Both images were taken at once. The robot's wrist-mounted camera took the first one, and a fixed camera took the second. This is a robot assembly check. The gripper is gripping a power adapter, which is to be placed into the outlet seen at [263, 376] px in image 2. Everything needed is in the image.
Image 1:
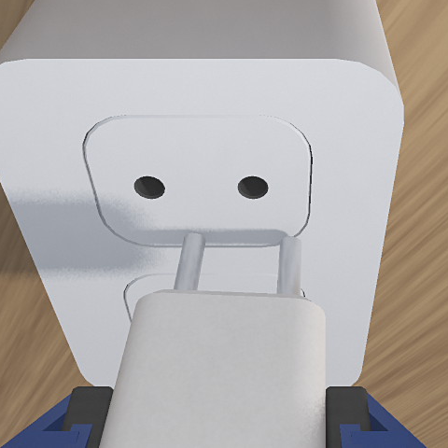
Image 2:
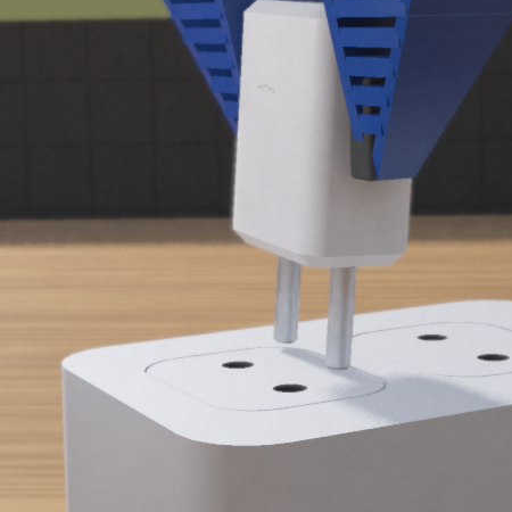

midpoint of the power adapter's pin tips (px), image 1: [243, 239]
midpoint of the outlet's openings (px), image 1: [201, 187]
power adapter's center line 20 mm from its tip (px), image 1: [232, 327]
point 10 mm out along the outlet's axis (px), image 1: [195, 226]
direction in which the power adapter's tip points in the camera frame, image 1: [0.05, -0.72, 0.69]
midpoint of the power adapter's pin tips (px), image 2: [310, 353]
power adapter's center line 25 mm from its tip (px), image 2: [318, 213]
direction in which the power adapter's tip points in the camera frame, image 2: [-0.05, 0.99, 0.11]
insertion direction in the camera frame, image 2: [0.02, 1.00, 0.09]
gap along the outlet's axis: 1 mm
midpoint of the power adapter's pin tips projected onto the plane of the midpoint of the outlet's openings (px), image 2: [310, 358]
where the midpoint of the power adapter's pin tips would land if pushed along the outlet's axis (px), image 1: [243, 237]

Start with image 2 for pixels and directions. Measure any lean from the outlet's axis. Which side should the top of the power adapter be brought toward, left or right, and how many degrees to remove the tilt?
Left, 4°

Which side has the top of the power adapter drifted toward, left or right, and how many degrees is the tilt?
Right, 4°

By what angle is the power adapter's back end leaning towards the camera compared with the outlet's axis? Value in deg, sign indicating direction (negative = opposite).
1

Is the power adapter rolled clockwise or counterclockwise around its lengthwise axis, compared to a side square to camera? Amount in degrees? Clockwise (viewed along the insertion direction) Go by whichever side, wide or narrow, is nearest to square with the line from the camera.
30° counterclockwise

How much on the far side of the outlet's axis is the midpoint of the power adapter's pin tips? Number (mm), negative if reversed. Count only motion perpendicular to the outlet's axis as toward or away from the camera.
13

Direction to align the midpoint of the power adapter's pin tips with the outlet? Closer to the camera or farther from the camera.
closer
